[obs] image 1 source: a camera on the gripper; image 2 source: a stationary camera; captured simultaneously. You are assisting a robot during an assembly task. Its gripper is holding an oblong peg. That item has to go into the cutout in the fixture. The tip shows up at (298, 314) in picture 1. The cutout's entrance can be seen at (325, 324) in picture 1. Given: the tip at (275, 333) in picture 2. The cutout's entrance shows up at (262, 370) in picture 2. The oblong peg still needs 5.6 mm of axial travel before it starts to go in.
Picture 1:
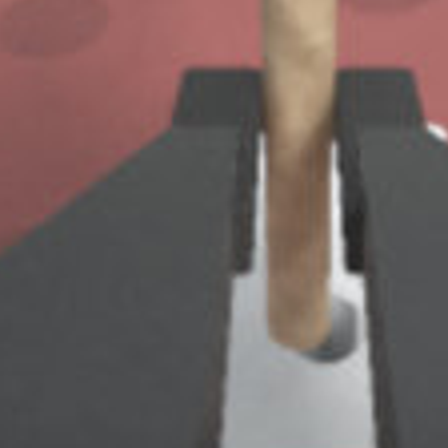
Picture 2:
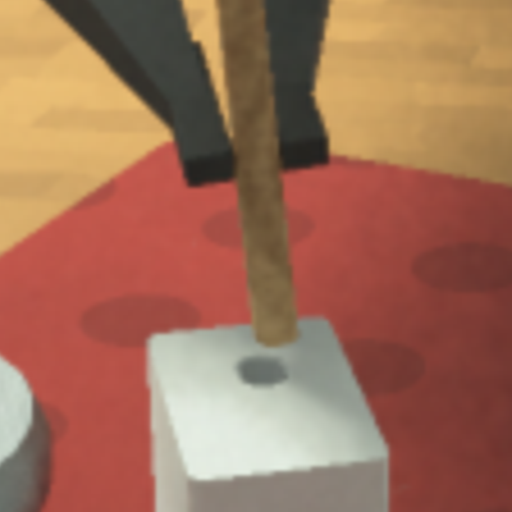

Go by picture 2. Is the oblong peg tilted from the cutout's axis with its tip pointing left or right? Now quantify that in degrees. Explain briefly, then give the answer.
Tip at (275, 333)
50 mm back along its center line: (247, 77)
If it were straight, that would be at (267, 75)
The difference has a component of 19.8 px left
At about 5.72 px/mm, that's 19.8 / 5.72 = 3.5 mm
Its back end leans asin(3.5 / 50) = 4° that way, so its tip points right
Final answer: 4° right
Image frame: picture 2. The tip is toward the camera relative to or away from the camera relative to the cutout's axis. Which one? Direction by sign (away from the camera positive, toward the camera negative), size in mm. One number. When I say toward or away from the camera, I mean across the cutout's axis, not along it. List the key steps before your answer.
Picture 2: tip at (275, 333), cutout at (262, 370)
Picture 1: tip at (298, 314), cutout at (325, 324)
Let g be the gap along the axis, d the offset away from picture 2's camera, and s the offset to the right in picture 2
s ≈ 2.6 mm
In picture 2 it looks 6.6 mm out along the axis: 0.89 g + 0.45 d = 6.6
In picture 1 it looks 1.4 mm out along the axis: 0.65 g - 0.74 d + 0.16 s = 1.4
Solving: g = 5.6 mm, d = 3.6 mm
Final answer: 3.6
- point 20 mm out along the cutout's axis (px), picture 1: (315, 211)
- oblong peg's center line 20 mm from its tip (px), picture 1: (298, 197)
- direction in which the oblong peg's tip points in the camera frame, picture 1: [0.00, 0.85, 0.53]
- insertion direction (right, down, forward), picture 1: [0.07, 0.85, 0.53]
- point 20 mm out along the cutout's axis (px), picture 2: (259, 269)
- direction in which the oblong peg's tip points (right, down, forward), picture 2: [0.10, 0.93, 0.35]
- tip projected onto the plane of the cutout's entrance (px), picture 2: (276, 360)
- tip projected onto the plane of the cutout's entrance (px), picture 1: (301, 345)
